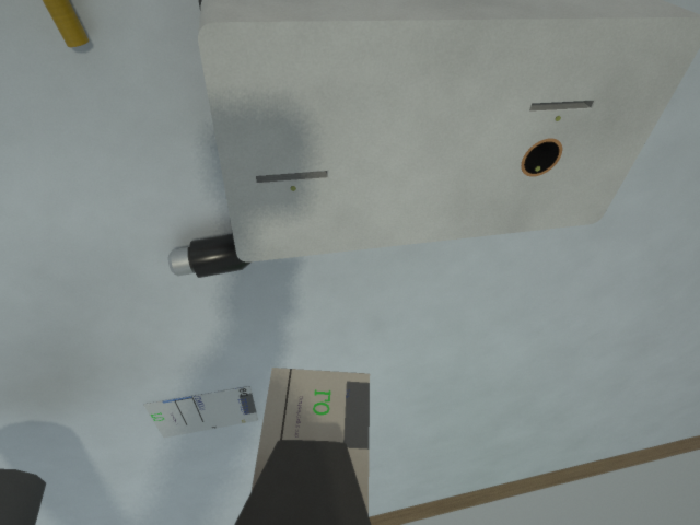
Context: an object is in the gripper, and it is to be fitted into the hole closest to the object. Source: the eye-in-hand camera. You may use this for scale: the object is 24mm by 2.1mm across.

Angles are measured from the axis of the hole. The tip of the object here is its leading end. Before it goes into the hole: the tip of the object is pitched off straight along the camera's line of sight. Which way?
Toward the lens

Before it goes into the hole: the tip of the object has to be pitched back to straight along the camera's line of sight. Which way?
Away from the lens

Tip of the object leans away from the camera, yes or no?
No

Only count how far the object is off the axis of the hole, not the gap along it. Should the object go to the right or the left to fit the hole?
It should go to the right.

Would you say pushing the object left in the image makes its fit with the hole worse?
Yes

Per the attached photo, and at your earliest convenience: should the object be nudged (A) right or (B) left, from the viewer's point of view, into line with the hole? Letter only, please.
A

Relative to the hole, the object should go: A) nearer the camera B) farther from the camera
A

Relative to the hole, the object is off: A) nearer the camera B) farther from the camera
B

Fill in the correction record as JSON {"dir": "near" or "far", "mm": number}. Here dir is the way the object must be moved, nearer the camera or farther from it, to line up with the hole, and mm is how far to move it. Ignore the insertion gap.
{"dir": "near", "mm": 10.2}

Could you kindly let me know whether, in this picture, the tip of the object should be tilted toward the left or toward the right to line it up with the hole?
The tip should be tilted toward the left.

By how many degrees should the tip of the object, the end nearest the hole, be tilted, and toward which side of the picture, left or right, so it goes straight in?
15° to the left

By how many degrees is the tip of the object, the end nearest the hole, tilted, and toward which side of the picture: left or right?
15° to the right
